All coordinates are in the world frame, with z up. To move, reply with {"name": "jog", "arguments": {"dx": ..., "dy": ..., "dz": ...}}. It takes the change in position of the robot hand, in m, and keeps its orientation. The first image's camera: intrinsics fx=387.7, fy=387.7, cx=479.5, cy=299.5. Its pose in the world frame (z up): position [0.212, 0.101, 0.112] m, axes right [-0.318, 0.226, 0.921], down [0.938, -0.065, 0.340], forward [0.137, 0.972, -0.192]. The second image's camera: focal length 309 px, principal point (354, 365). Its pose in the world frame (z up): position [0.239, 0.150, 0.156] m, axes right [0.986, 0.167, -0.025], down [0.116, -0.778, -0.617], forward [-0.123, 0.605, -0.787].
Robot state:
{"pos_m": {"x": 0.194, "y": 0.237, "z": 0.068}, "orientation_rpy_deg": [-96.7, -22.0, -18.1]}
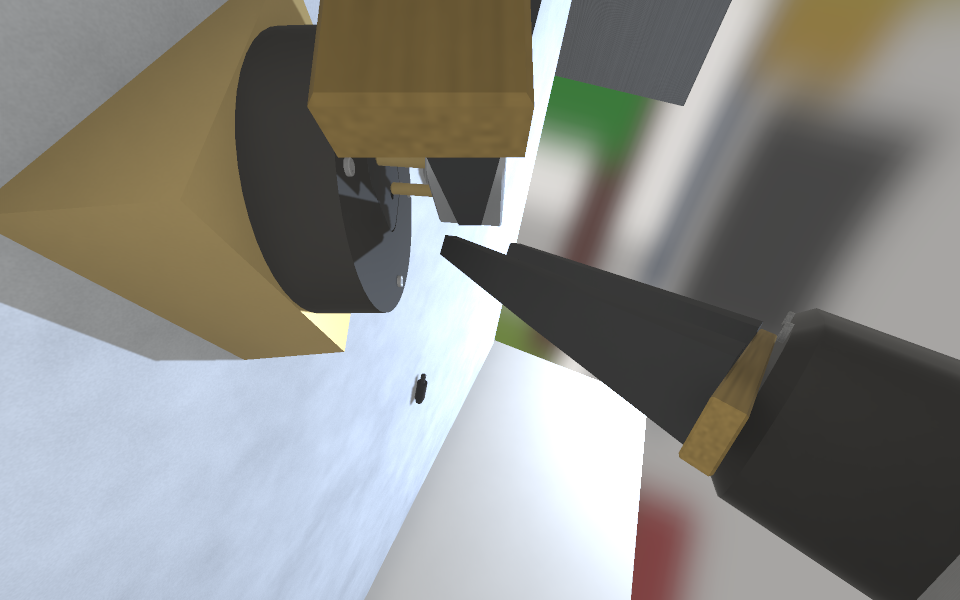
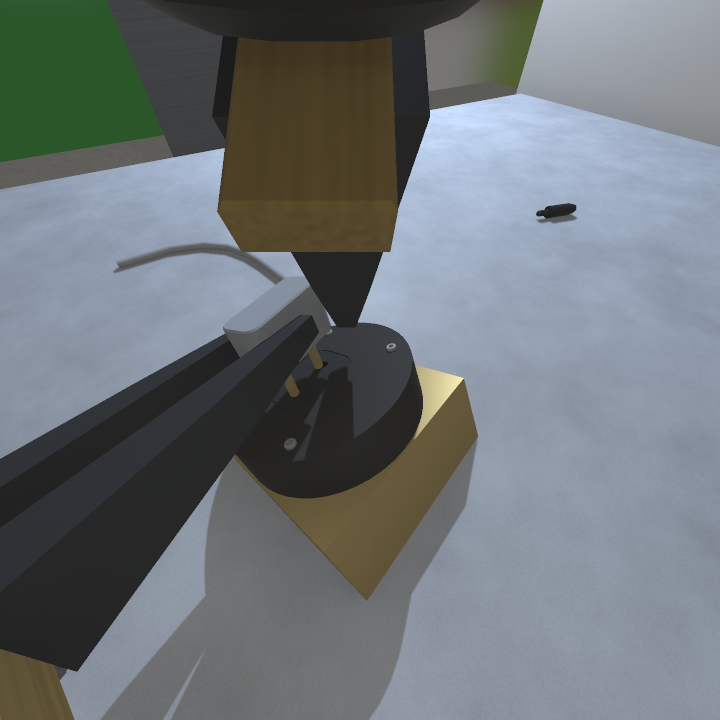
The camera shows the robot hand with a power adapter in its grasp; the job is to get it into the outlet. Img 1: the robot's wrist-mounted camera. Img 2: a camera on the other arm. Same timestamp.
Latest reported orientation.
[-96.7, -22.0, -18.1]
